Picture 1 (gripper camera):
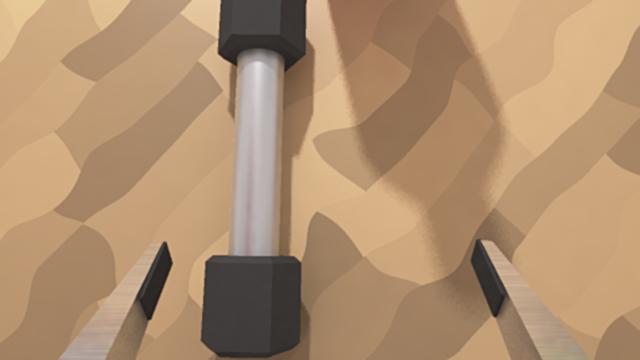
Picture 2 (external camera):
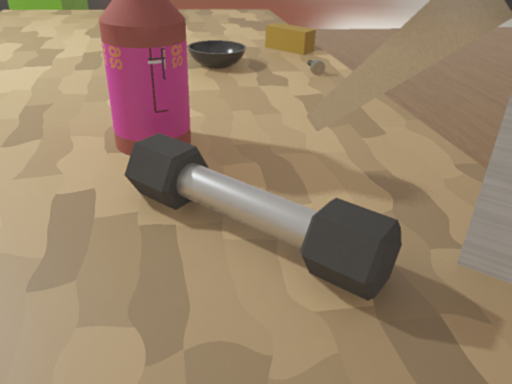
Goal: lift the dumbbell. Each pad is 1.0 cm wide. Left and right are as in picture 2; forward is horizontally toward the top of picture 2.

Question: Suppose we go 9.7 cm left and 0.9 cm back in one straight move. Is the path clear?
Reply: Yes.
